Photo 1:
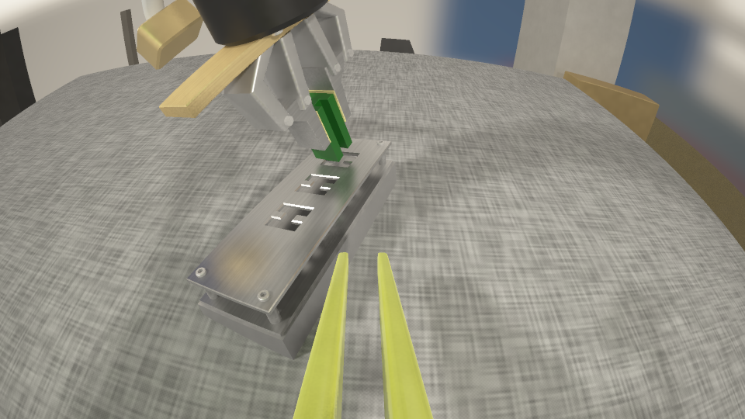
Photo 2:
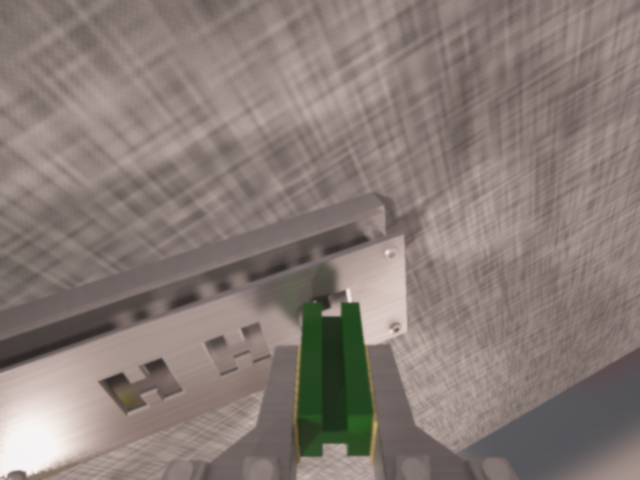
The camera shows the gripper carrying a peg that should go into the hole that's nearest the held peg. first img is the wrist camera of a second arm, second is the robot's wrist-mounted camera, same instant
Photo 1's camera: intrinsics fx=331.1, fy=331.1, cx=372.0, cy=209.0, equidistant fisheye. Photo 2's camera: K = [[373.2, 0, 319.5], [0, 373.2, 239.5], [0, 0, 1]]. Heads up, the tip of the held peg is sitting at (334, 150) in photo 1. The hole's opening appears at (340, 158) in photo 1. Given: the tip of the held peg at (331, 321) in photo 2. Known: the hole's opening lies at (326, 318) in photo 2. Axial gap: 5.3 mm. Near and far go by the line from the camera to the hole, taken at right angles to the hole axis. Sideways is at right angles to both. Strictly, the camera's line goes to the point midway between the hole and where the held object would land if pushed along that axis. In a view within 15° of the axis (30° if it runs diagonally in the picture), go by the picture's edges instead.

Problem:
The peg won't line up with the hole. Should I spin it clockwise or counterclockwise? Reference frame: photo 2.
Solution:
Spin it 8° counterclockwise.
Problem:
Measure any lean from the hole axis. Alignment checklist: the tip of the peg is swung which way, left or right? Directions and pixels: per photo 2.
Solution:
right
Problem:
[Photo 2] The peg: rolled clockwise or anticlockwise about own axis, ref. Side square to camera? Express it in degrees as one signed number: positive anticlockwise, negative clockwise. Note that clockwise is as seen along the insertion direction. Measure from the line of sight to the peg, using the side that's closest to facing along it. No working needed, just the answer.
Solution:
-1
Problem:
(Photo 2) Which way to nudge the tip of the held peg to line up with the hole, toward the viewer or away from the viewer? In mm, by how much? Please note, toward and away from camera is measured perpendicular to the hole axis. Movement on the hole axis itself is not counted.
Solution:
away, 3.3 mm
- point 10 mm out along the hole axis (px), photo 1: (338, 143)
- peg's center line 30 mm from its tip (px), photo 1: (316, 112)
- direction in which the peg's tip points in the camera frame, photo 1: [0.24, 0.58, 0.78]
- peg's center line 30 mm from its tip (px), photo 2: (334, 410)
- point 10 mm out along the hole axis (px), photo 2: (337, 339)
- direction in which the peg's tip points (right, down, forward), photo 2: [0.00, -0.54, 0.84]
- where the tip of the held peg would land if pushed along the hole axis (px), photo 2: (325, 310)
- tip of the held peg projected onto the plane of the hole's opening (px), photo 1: (335, 158)
